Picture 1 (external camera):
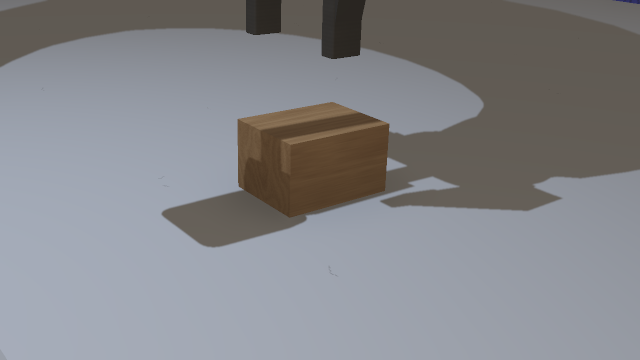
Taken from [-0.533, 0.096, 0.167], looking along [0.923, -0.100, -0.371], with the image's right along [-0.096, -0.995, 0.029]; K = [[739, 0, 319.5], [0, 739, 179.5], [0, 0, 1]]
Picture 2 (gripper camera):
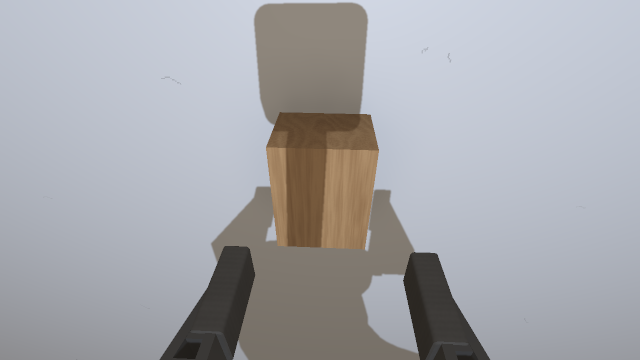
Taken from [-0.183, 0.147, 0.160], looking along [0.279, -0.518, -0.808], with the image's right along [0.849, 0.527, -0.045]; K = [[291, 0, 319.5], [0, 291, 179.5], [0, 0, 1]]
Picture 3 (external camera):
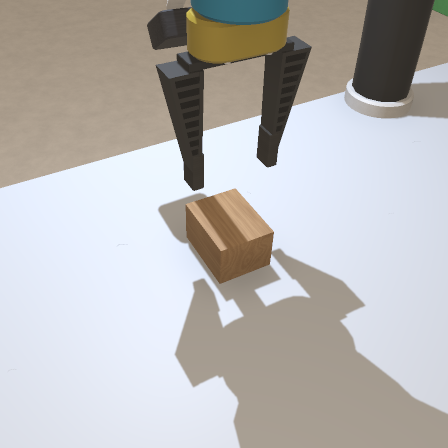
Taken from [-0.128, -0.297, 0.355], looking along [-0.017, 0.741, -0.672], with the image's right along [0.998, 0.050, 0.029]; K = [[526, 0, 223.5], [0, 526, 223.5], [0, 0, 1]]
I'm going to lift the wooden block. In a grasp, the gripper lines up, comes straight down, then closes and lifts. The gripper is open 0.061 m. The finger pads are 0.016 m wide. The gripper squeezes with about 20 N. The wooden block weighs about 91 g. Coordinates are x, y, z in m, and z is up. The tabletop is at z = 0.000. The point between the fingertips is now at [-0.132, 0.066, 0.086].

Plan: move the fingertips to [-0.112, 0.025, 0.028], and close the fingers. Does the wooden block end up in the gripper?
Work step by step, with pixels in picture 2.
Open fingertips: [276, 234] and [369, 237]
Their height above the table: 0.028 m
Way in: clear.
The fingers overlap it by 0.014 m from their tips.
Width at the pads: 0.052 m
Once gripped, the pads press on it head-on.
Weight: about 91 g
Center of mass: [322, 181], 0.034 m horizontally from the middle of where it's gripped
The pads can hold that.
Answer: Yes.

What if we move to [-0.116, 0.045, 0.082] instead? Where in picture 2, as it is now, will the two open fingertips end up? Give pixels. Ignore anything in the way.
[267, 292] and [399, 297]

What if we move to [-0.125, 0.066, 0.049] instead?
[281, 207] and [401, 210]

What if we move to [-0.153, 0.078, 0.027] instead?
[251, 144] and [368, 146]

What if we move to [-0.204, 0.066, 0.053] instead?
[116, 136] and [259, 139]

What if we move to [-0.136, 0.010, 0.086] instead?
[199, 318] and [321, 324]

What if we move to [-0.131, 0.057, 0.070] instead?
[255, 243] and [387, 248]

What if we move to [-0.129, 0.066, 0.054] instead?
[274, 211] and [398, 215]

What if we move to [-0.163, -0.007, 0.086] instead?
[136, 315] and [256, 321]
